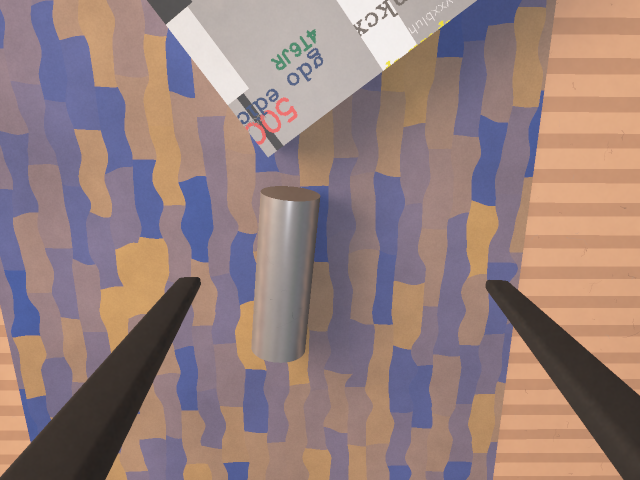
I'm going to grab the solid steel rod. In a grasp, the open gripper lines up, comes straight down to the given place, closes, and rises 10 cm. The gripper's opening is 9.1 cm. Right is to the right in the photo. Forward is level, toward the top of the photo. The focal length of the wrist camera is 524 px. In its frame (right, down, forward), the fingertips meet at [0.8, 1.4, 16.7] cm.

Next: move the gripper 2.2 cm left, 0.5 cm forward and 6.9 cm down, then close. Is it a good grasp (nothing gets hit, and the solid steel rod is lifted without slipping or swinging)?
Yes

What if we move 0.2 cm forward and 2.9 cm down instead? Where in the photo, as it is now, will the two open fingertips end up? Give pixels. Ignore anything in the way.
[216, 245] and [462, 248]

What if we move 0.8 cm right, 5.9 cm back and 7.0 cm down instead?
[255, 336] and [444, 338]
